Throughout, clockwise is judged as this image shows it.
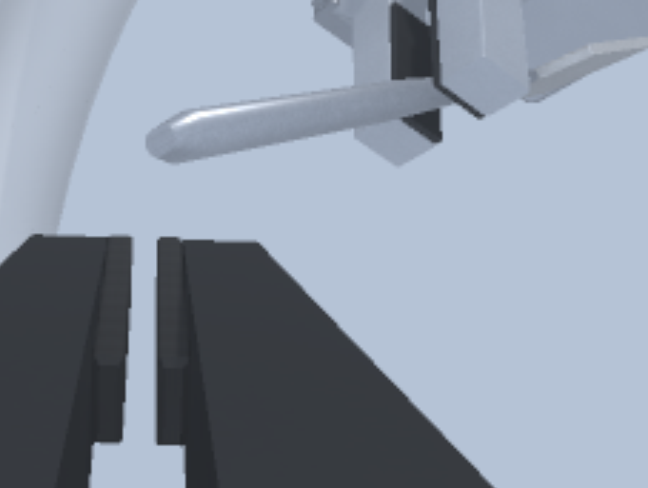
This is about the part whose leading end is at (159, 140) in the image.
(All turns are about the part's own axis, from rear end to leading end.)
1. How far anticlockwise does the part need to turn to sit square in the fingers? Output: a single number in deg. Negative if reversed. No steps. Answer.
6
